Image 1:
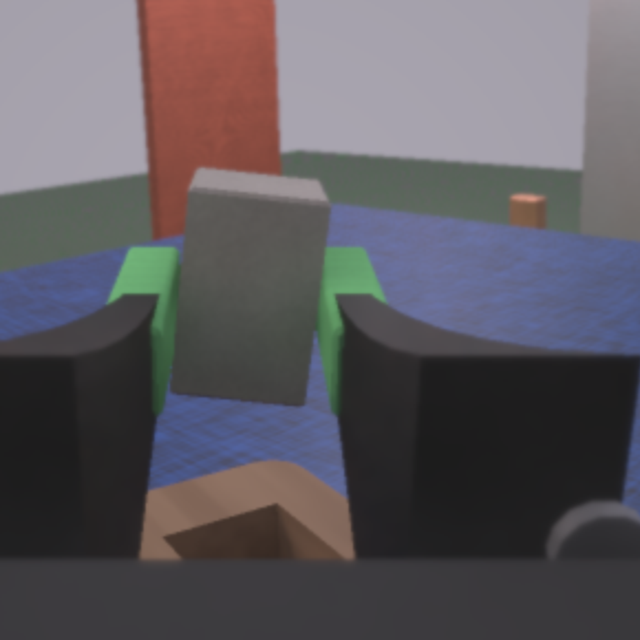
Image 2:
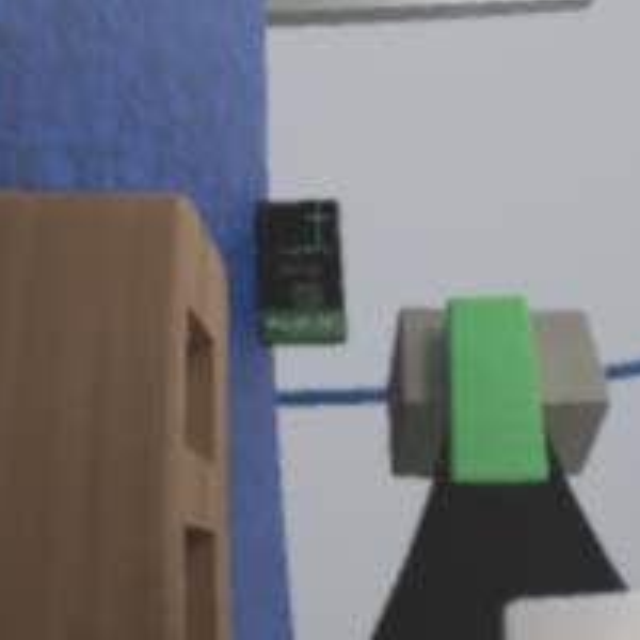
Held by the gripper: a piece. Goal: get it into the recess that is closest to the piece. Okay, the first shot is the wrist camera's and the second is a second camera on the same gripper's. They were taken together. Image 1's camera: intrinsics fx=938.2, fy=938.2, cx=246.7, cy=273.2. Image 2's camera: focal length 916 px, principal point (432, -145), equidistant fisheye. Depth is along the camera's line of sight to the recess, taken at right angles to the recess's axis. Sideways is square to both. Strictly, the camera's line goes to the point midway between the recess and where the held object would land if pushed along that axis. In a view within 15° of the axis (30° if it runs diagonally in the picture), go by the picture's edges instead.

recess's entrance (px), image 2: (200, 388)
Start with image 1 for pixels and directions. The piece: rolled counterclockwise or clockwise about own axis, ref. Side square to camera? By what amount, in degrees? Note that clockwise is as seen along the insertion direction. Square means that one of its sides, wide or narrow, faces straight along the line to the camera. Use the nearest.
counterclockwise, 2°
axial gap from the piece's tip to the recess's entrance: 0.0233 m
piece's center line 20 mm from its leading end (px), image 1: (256, 212)
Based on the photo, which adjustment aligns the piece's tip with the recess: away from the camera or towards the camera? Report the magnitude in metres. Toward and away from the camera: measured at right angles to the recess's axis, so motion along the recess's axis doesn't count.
away, 0.0018 m
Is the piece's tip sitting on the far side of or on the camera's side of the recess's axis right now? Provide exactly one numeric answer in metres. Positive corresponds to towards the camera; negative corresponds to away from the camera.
0.0018
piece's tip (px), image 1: (237, 378)
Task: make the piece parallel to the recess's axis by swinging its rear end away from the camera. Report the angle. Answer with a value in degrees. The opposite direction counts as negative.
1
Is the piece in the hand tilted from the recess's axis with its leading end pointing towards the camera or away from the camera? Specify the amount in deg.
away, 1°
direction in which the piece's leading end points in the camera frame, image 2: [-0.99, -0.10, -0.10]
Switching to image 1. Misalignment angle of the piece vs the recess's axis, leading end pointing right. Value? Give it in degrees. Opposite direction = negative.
-9
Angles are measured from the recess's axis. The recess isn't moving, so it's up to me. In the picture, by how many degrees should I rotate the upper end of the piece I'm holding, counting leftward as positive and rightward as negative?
9°
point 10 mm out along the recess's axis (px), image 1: (247, 474)
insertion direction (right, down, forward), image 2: [-1.00, 0.05, -0.07]
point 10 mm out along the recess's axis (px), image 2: (282, 389)
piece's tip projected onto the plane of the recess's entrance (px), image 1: (246, 555)
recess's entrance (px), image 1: (251, 547)
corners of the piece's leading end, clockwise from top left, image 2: (398, 312), (403, 400), (390, 472), (386, 385)
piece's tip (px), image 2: (394, 392)
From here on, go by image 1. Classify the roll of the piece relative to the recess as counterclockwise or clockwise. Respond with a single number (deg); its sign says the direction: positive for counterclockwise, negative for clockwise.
-28
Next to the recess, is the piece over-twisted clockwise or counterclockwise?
clockwise
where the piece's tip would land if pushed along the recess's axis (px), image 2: (198, 396)
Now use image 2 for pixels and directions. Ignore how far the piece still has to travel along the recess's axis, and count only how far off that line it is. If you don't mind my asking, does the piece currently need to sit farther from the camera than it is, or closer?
farther
